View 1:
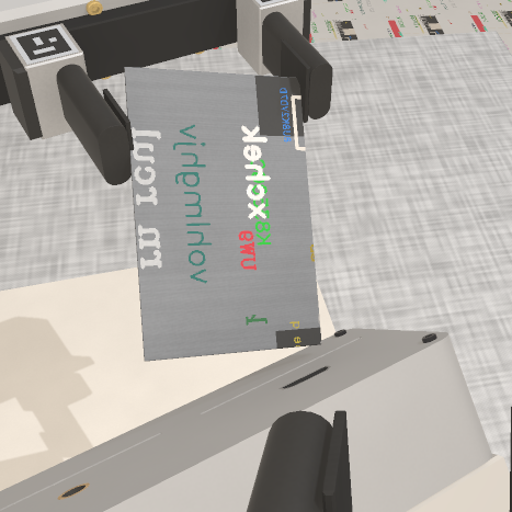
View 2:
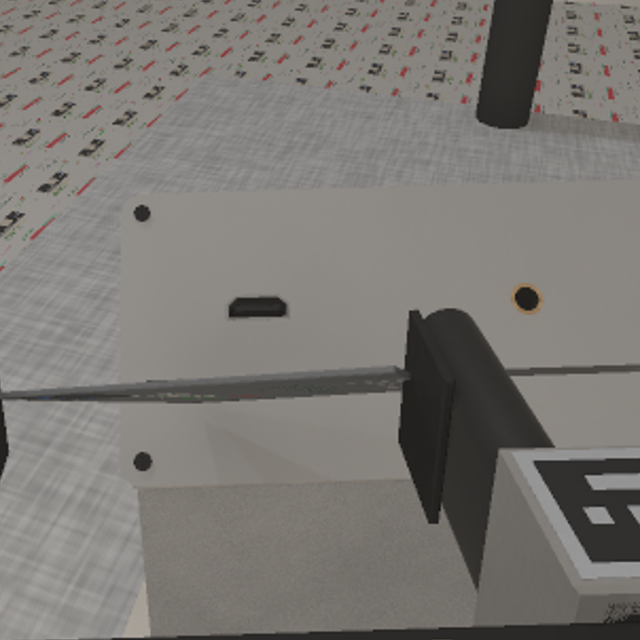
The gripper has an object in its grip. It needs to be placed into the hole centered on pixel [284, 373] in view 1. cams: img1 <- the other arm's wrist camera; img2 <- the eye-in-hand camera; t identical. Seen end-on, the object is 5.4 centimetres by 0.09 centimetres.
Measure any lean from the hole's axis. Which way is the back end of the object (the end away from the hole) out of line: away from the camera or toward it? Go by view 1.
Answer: Away from the camera
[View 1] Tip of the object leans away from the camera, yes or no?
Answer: No
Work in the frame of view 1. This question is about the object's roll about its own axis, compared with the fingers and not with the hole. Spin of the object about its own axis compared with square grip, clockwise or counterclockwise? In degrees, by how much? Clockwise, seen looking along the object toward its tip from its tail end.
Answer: Counterclockwise, 1°
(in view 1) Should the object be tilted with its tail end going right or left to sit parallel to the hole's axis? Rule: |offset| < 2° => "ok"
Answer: Left
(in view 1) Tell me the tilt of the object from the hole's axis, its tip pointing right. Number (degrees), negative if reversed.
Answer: -17
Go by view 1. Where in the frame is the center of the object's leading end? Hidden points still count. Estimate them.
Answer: (237, 352)
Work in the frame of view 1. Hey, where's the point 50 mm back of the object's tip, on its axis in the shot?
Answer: (224, 188)
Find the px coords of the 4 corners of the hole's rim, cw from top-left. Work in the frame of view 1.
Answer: (201, 412), (358, 338), (360, 338), (203, 413)
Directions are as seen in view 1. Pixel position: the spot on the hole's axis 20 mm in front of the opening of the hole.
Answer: (260, 312)
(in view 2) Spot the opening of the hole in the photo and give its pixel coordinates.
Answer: (261, 380)
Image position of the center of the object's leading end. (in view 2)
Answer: (309, 394)
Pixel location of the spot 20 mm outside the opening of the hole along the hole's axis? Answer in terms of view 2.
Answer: (268, 369)
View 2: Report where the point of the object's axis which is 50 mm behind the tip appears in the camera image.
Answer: (249, 390)
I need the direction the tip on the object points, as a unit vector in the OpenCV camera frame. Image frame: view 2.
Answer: [0.32, 0.26, 0.91]
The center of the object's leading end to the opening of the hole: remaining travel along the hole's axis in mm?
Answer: 11.1 mm
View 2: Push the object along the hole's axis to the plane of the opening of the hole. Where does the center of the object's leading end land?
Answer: (303, 399)
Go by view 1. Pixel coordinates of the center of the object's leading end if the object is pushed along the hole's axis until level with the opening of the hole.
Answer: (250, 386)
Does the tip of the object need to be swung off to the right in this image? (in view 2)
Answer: No.
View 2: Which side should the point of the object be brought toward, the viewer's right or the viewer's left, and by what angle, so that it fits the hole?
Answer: The viewer's left, 19°
